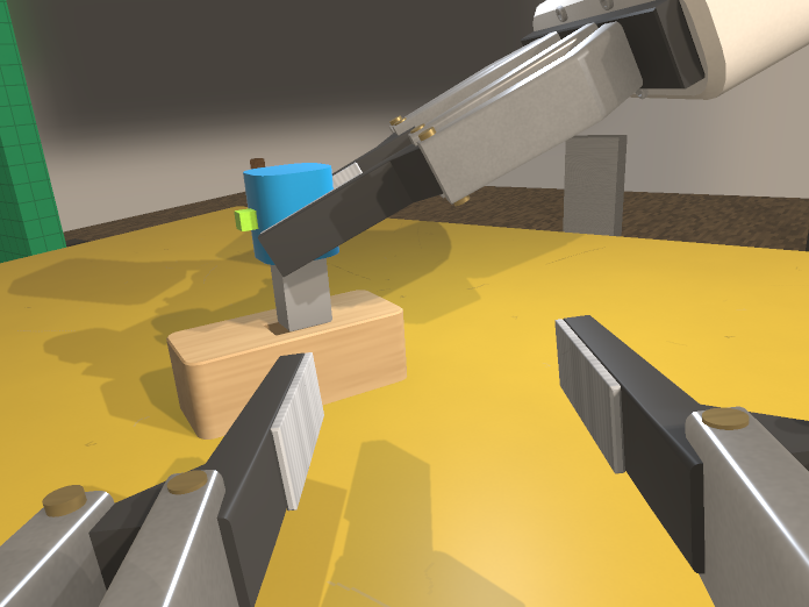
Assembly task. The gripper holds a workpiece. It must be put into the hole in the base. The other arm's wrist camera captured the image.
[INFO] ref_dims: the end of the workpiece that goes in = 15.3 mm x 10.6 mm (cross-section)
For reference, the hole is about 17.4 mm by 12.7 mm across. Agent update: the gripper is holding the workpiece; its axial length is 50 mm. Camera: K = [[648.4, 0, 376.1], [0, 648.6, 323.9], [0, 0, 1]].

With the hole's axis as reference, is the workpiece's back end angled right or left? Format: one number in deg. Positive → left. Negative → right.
0
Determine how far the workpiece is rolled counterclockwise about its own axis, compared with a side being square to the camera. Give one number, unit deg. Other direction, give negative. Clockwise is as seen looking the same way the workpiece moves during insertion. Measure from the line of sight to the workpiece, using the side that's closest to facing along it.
20
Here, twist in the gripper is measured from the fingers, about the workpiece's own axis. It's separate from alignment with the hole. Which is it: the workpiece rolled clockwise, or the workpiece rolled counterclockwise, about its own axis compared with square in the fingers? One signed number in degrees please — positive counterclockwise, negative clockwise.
24
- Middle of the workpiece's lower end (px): [305, 322]
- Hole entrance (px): [294, 323]
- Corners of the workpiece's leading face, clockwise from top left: [279, 323], [319, 313], [331, 321], [290, 331]
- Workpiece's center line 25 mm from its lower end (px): [296, 249]
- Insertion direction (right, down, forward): [0.07, 0.93, 0.35]
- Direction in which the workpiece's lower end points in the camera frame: [0.07, 0.93, 0.35]
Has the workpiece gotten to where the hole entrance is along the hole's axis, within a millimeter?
Yes
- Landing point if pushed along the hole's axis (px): [305, 322]
